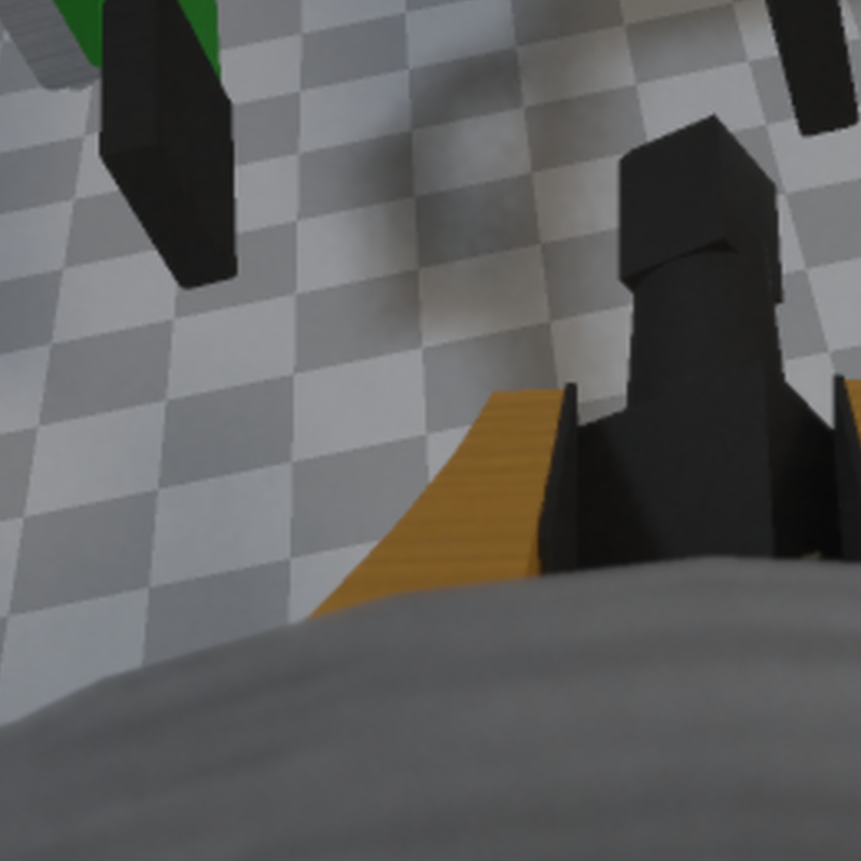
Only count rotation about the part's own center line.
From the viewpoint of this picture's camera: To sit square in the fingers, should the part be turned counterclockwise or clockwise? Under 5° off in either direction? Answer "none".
Clockwise

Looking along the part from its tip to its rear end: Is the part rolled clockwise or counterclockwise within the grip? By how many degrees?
29.4° clockwise

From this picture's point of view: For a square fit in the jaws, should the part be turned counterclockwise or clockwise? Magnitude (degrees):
29.4° clockwise

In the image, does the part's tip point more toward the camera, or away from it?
Away

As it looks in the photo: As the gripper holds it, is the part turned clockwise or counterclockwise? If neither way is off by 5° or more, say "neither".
Counterclockwise
